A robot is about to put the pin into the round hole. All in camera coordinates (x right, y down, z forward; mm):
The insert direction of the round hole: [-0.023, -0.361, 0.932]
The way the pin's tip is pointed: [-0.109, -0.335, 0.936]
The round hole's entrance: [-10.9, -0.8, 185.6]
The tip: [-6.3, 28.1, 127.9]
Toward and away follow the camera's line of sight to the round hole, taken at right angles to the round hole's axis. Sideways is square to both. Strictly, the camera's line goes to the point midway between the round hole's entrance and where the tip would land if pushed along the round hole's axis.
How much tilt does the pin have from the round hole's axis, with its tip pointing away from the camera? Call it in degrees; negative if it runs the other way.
2
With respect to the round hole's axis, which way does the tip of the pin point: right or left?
Left
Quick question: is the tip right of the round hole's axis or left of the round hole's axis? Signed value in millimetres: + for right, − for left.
3.6
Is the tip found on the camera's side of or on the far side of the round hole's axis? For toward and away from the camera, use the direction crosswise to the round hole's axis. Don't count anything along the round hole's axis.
Far side
